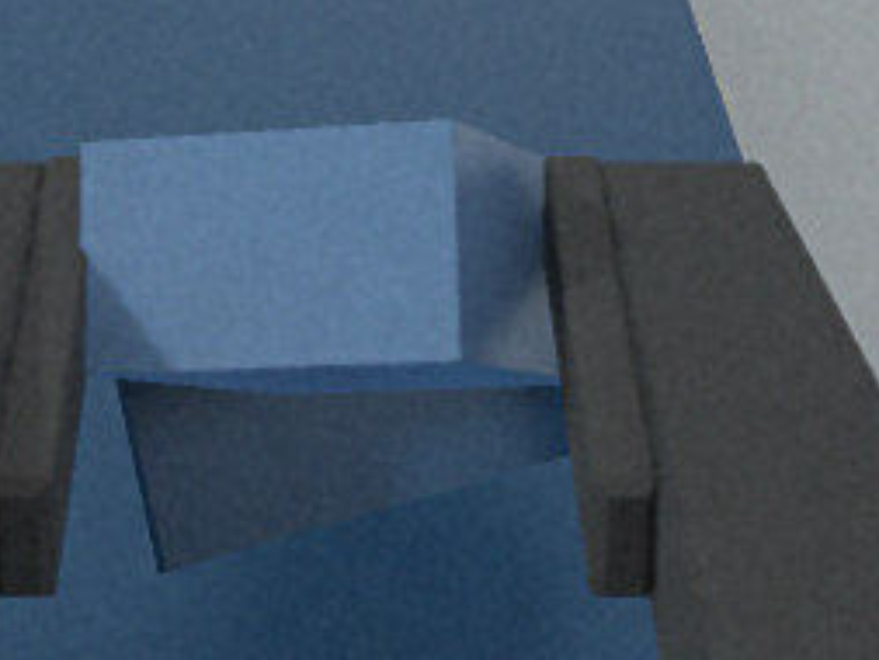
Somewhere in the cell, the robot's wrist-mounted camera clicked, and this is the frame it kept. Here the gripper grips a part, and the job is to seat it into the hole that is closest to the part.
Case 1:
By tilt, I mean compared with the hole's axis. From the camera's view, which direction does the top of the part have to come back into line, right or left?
Right
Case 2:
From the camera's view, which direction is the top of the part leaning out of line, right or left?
Left
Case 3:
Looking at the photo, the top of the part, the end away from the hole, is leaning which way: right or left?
left
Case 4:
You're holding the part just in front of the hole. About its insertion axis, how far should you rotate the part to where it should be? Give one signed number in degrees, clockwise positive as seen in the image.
-15°
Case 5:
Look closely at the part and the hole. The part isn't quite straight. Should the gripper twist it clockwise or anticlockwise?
anticlockwise
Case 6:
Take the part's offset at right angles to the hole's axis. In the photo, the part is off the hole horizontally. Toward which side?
The right side
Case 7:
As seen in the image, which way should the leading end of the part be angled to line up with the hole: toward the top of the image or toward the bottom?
bottom
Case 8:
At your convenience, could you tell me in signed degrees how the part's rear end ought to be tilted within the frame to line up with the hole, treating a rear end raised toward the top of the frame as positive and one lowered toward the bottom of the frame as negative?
+8°
